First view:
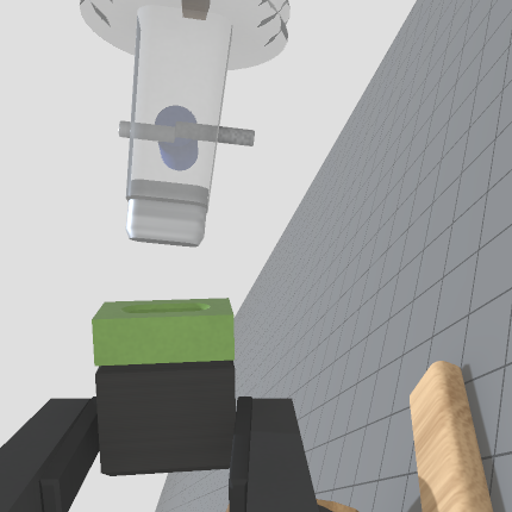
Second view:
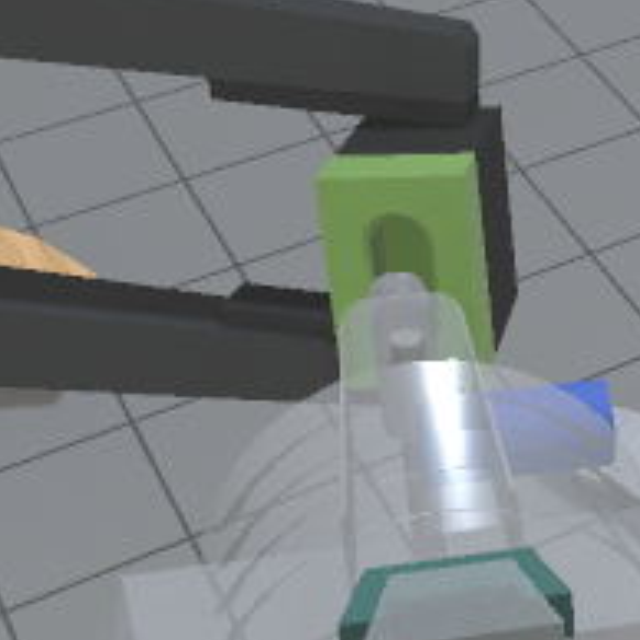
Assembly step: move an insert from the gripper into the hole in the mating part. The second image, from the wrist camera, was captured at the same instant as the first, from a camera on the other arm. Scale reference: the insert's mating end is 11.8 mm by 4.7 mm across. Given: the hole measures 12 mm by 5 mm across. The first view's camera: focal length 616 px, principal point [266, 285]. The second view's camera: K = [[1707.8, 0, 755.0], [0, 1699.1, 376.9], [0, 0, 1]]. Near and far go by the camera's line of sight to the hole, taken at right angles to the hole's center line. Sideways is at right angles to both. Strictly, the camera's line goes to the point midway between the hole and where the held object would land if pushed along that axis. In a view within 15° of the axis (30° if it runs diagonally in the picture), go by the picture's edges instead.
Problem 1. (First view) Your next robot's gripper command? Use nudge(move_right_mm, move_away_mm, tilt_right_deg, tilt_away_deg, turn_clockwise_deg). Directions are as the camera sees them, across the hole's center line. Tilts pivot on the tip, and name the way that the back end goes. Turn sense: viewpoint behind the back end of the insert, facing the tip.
nudge(-0.2, -1.9, -8, -14, -1)
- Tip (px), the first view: [164, 242]
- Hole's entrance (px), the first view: [165, 307]
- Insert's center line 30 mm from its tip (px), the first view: [183, 51]
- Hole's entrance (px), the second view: [401, 285]
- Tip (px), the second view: [401, 327]
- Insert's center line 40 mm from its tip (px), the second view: [446, 630]
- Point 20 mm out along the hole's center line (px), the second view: [350, 378]
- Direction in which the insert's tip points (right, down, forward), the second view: [-0.24, -0.50, 0.83]
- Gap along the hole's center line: 9.7 mm
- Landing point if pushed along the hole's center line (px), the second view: [422, 285]
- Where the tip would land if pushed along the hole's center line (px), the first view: [166, 305]
